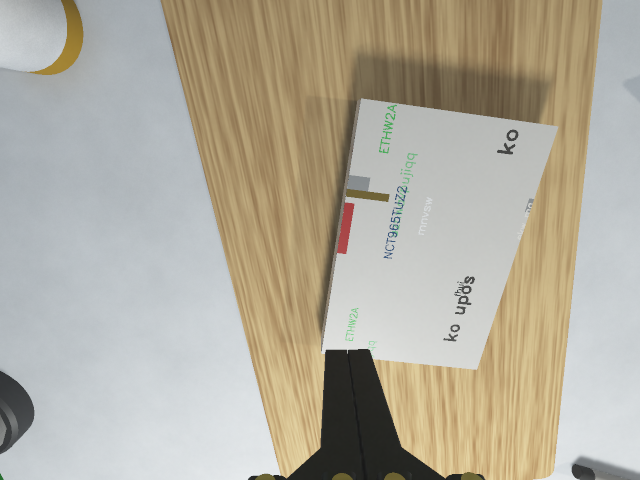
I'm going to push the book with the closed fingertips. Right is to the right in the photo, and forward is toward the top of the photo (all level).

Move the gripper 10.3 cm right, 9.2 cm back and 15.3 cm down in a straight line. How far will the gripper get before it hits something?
About 18.4 cm
